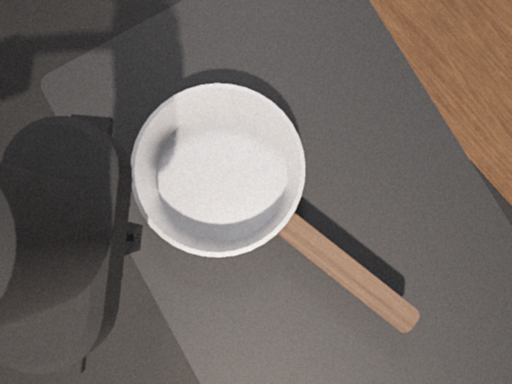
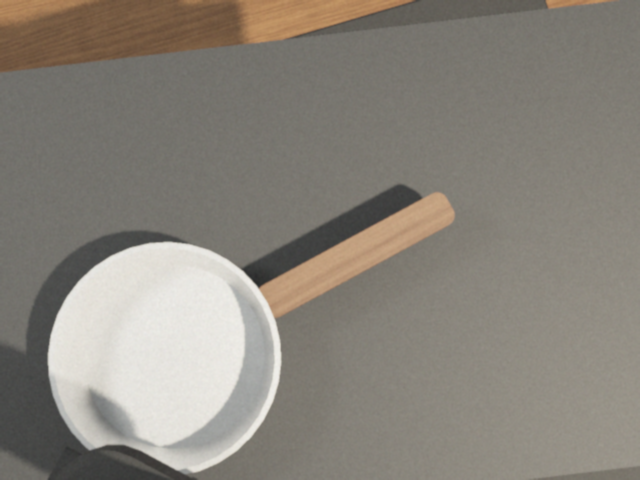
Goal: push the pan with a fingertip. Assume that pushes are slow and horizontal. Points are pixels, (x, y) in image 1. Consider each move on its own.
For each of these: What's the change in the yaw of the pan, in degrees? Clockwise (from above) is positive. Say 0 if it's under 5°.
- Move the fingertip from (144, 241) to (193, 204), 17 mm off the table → 0
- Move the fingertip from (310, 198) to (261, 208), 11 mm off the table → 9
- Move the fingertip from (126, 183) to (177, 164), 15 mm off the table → 14
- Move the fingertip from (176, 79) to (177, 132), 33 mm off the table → -15
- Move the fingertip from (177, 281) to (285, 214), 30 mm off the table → -39
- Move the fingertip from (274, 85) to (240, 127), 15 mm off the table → -10
